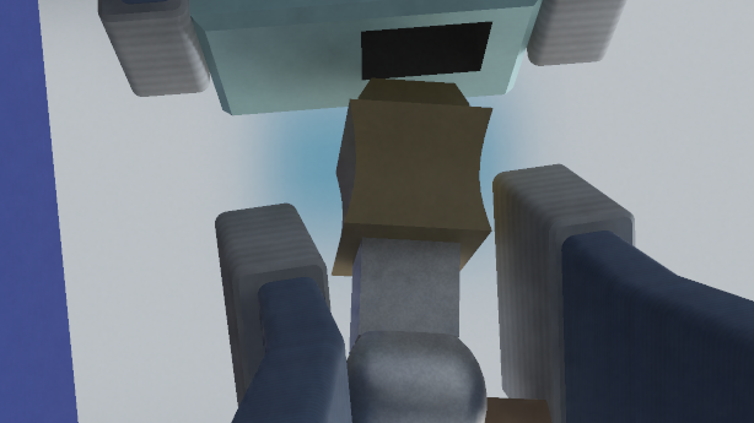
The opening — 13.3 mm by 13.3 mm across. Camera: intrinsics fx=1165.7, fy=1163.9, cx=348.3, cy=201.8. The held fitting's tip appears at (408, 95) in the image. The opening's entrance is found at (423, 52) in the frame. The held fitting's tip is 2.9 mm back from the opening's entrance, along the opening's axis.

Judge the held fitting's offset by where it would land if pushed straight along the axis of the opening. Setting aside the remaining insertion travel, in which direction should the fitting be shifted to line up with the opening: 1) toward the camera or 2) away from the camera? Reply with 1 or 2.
1

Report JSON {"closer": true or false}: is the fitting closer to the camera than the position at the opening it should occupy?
{"closer": false}

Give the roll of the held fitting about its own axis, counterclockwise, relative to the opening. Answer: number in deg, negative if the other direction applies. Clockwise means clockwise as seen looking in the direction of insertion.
-5

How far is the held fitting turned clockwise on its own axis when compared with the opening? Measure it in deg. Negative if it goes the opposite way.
+5
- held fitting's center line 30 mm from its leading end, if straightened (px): (435, 369)

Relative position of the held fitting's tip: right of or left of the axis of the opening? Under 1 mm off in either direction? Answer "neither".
left

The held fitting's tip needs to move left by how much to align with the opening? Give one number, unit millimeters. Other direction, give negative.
-2.1
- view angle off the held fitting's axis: 70°
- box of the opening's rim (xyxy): [361, 21, 492, 80]
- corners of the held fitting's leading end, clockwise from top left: (371, 77), (455, 83), (443, 111), (364, 106)
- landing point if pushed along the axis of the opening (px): (406, 70)

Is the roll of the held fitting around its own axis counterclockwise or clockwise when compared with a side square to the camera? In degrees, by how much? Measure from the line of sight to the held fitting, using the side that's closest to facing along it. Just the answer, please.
clockwise, 6°
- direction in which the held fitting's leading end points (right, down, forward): [0.04, -0.96, 0.26]

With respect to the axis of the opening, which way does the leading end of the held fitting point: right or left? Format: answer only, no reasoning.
right
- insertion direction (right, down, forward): [-0.08, -0.96, 0.27]

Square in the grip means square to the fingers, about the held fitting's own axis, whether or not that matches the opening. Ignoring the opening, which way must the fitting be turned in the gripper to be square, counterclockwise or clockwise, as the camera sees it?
It must be turned clockwise in the gripper.

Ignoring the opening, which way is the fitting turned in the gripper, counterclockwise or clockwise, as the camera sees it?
It's turned counterclockwise in the gripper.
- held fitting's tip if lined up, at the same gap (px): (426, 77)
